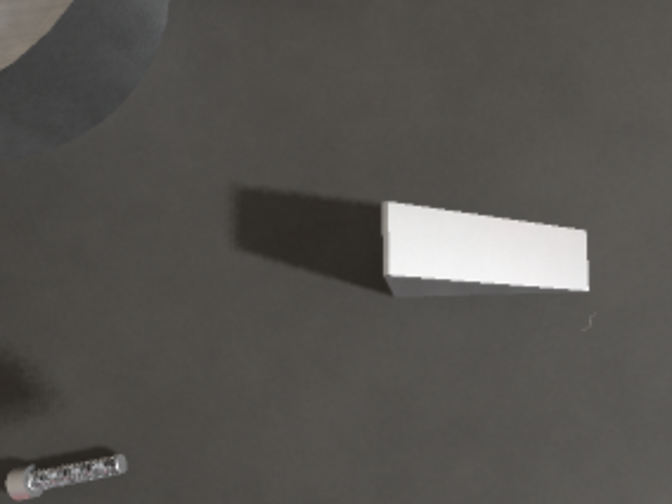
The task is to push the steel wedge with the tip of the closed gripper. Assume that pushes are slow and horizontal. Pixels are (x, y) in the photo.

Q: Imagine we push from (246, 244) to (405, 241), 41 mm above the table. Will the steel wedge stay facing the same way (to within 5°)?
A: Yes.
